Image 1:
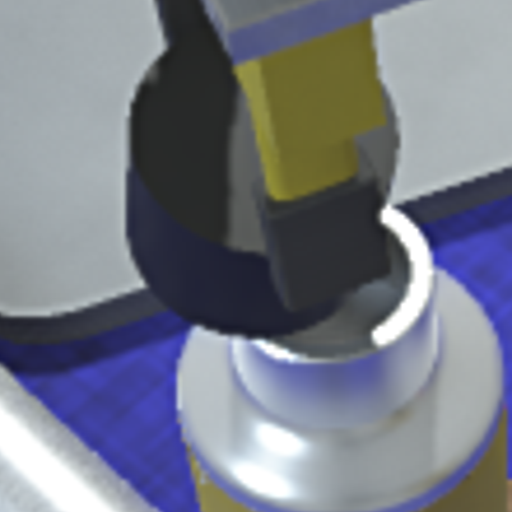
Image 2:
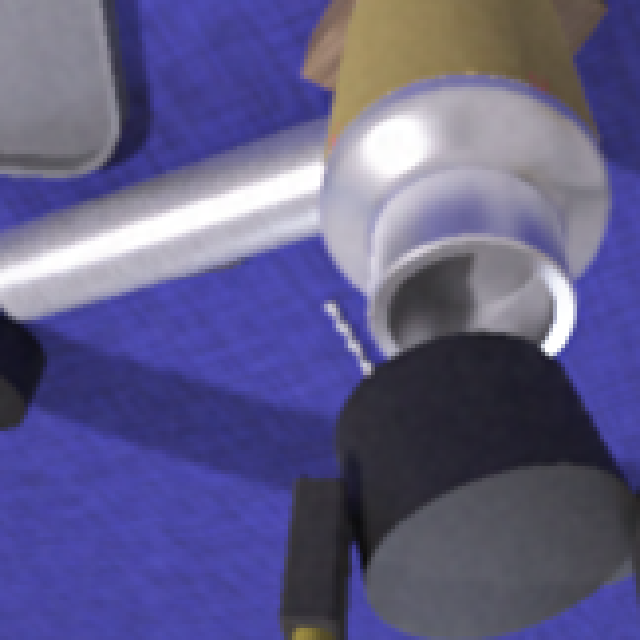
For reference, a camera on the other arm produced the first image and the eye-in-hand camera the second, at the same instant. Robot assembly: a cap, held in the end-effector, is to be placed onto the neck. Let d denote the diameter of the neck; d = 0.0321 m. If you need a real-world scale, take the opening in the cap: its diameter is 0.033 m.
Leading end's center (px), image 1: [252, 226]
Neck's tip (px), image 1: [327, 274]
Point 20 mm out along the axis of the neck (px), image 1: [317, 190]
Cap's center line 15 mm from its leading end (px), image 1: [259, 175]
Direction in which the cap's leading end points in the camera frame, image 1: [-0.13, 0.41, 0.90]
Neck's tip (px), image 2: [472, 319]
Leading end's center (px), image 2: [455, 425]
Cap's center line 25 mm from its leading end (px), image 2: [503, 551]
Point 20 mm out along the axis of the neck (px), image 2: [478, 417]
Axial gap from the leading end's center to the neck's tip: 13.4 mm
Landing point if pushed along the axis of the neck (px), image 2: [452, 362]
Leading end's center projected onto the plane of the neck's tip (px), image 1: [261, 280]

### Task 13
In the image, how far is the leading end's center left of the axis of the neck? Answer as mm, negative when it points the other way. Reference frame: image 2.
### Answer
3.4

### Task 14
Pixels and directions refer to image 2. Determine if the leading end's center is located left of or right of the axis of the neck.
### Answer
Left

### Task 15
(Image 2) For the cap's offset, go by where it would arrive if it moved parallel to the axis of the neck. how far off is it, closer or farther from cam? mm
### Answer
farther, 9.4 mm

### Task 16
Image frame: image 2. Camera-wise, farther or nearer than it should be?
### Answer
Farther

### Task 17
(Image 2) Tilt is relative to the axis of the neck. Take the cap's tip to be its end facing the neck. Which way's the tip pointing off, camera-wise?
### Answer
Away from the camera.

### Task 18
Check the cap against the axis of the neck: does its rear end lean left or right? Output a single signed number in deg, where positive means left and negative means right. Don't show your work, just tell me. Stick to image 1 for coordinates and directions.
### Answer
-8
